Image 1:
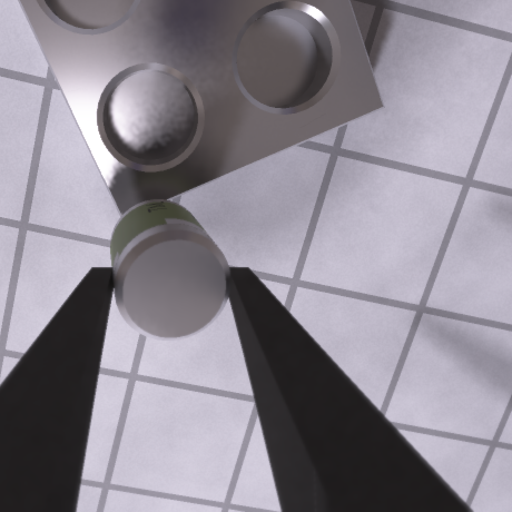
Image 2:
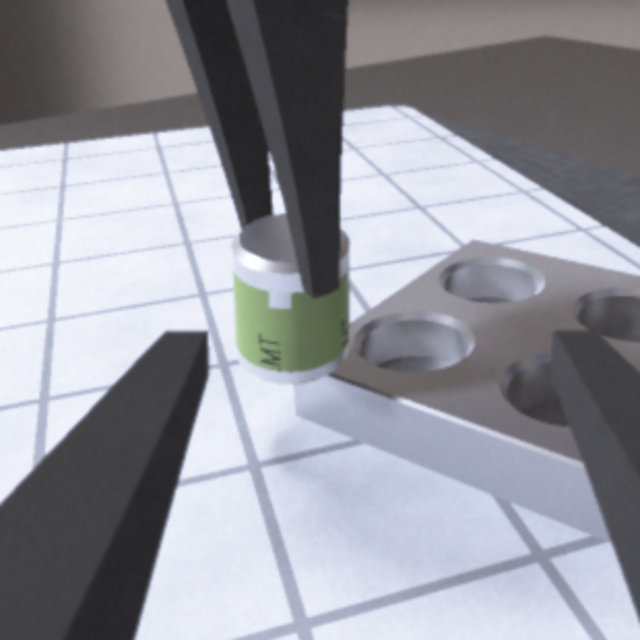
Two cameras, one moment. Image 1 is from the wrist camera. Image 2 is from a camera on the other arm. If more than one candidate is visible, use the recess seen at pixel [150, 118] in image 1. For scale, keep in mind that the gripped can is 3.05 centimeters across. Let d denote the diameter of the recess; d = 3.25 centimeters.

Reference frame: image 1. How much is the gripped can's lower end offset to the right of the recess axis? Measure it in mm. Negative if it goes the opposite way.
1.5
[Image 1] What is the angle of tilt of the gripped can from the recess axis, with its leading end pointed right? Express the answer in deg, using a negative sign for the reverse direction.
-7
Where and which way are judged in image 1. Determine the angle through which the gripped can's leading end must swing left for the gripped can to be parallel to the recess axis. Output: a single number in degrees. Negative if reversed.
-7
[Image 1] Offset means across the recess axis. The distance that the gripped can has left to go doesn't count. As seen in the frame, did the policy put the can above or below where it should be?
Below
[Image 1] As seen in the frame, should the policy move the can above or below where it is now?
Above
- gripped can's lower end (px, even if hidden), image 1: (155, 242)
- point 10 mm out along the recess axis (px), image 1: (150, 120)
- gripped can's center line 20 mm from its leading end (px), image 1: (165, 265)
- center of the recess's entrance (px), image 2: (414, 339)
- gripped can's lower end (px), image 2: (293, 353)
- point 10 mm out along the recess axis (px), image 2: (413, 309)
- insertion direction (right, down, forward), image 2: [0.04, 0.96, 0.29]
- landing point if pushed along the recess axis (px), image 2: (295, 383)
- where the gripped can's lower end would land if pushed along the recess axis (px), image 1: (155, 233)
